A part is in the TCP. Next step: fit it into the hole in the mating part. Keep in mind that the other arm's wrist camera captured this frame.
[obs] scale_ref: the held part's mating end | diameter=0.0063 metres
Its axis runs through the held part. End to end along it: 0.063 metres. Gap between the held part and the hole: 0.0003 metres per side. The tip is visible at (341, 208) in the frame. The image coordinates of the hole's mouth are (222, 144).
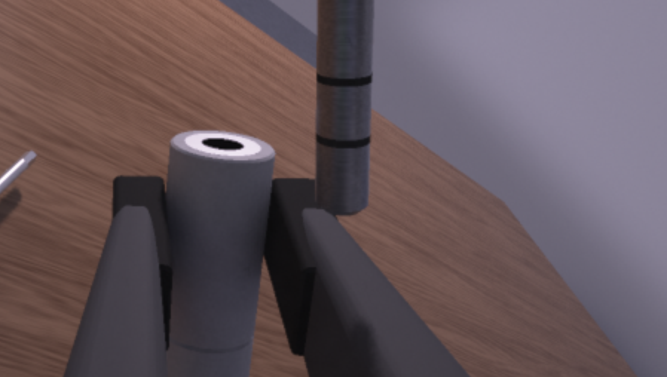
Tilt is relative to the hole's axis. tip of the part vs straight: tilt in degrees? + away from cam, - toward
+4°
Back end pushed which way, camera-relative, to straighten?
Away from the camera.
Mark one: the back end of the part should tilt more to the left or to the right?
right
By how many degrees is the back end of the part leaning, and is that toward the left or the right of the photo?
6°, toward the left.
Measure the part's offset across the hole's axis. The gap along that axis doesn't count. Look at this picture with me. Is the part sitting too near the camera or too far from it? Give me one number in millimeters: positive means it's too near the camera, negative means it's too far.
+22.9 mm
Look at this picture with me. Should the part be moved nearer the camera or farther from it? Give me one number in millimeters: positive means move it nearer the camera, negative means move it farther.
-22.9 mm
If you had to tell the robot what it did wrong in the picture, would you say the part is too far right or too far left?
I'd say it's too far right.
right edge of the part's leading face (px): (360, 209)
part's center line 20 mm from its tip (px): (344, 51)
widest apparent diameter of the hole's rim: 43 px
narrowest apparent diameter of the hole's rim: 12 px
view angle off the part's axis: 66°
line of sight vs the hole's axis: 74°
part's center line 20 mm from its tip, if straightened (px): (363, 50)
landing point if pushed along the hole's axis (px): (340, 211)
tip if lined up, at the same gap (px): (222, 141)
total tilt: 7°
